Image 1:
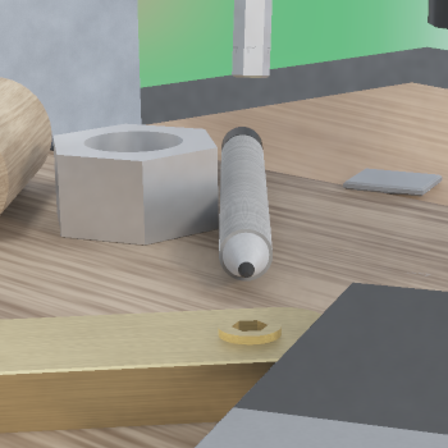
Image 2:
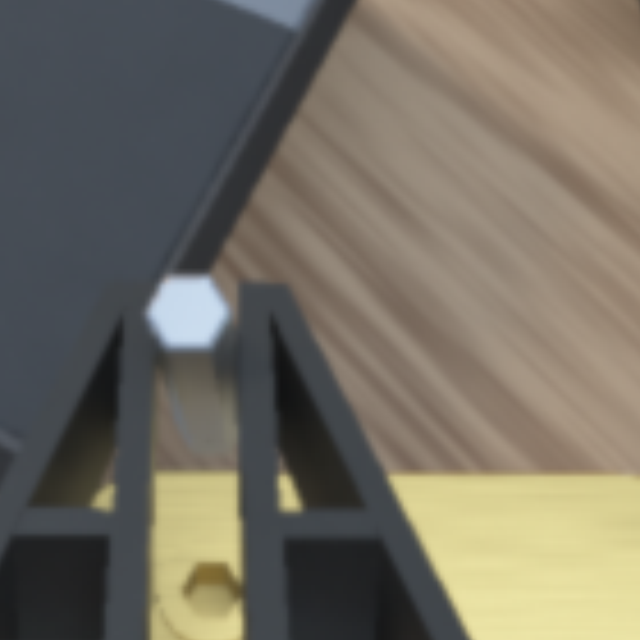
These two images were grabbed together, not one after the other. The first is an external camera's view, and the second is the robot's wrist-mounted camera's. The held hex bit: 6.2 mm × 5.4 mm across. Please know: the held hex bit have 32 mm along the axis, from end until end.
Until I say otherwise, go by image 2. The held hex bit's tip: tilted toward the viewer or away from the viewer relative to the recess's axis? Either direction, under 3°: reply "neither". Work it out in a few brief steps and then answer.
Tip at (211, 423)
30 mm back along its center line: (190, 321)
If it were straight, that would be at (214, 263)
The difference has a component of 56.5 px toward the viewer
At about 12.72 px/mm, that's 56.5 / 12.72 = 4.4 mm
Its top leans asin(4.4 / 30) = 8° that way, so its tip points away from the viewer
Final answer: Away

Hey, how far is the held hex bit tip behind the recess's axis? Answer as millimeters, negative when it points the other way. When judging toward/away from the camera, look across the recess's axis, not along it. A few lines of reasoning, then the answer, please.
Image 2: tip at (211, 423), recess at (211, 590)
Image 1: tip at (250, 77), recess at (249, 325)
Let g be the gap along the axis, d the offset away from image 2's camera, and s the offset to the right in image 2
s ≈ -0.3 mm
In image 2 it looks 13.4 mm out along the axis: 0.3 g + 0.95 d = 13.4
In image 1 it looks 40.7 mm out along the axis: 0.95 g - 0.32 d - 0.03 s = 40.7
Solving: g = 43.0 mm, d = 0.5 mm
Final answer: 0.5

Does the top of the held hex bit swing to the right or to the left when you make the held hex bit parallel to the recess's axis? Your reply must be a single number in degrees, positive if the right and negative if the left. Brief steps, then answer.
Tip at (211, 423)
30 mm back along its center line: (190, 321)
If it were straight, that would be at (214, 263)
The difference has a component of 22.9 px to the left
At about 13.82 px/mm, that's 22.9 / 13.82 = 1.7 mm
Its top leans asin(1.7 / 30) = 3° that way, so its tip points to the right
Final answer: 3

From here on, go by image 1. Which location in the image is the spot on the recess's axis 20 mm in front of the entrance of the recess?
(249, 214)

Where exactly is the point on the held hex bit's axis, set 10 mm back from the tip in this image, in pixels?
(252, 14)

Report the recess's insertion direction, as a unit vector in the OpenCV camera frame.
[0.01, 0.93, 0.36]

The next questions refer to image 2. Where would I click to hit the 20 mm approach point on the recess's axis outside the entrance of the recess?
(213, 523)

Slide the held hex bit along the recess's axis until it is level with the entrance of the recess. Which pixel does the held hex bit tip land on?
(208, 584)

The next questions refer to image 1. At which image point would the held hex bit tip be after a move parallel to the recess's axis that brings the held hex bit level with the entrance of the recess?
(252, 326)
